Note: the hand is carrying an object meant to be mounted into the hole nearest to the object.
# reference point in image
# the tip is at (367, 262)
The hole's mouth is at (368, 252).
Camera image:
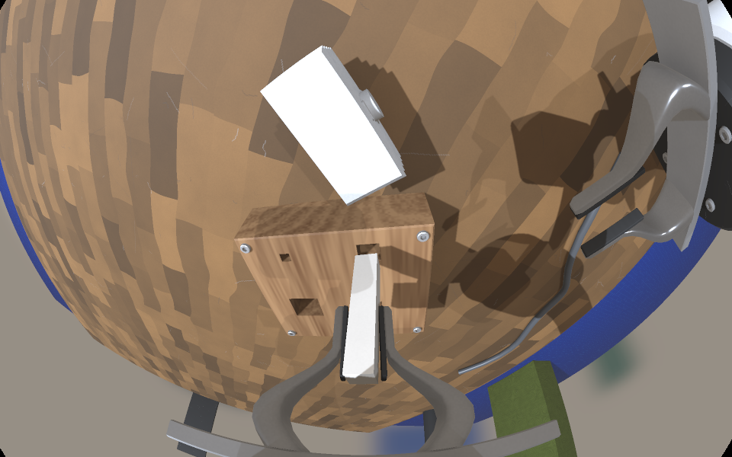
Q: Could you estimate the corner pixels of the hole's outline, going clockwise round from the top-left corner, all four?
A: (356, 245), (379, 243), (380, 260), (359, 261)
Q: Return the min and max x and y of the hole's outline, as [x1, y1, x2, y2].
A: [356, 243, 380, 261]
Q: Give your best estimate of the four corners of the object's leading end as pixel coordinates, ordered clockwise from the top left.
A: (355, 255), (377, 253), (380, 268), (359, 270)
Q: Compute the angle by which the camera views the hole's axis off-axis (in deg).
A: 42
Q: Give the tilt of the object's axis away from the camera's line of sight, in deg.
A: 45
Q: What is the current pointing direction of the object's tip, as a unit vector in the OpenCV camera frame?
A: [0.05, -0.61, 0.79]
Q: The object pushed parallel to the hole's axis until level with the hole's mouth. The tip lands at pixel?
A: (368, 249)
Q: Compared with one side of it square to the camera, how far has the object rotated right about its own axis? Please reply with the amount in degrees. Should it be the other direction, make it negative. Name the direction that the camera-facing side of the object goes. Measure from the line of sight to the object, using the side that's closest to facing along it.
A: -12
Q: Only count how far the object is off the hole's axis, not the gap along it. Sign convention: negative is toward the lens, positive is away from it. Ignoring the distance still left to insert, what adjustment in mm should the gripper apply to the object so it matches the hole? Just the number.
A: 2.4
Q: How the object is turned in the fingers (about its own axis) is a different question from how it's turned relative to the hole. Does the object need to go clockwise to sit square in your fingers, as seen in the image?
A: Yes
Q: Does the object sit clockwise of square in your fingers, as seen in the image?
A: No
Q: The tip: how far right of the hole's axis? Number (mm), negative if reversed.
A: -0.3
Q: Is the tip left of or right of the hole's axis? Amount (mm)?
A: 0.3 mm left
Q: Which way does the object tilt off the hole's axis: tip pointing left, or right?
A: right
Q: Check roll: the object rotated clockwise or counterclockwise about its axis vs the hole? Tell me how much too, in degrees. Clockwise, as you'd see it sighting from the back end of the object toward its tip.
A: 4° counterclockwise
